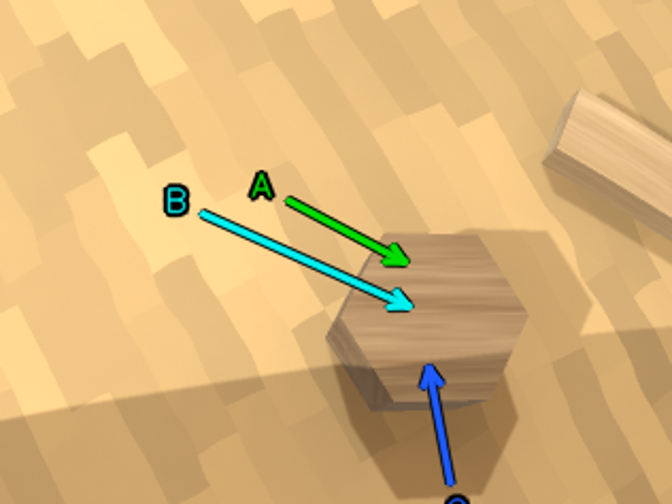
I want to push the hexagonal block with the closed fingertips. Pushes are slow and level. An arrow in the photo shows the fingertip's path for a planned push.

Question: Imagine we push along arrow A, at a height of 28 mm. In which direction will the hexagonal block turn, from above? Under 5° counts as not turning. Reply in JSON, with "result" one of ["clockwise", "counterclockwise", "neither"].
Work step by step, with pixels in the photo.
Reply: The push goes from (288, 200) to (404, 261).
In the photo, it goes mostly right.
The center of mass is at (422, 326). Projected to the push's height, it's at (433, 318).
The push's line passes above the center of mass.
Pushing right, above the center of mass, turns it clockwise.
Answer: {"result": "clockwise"}
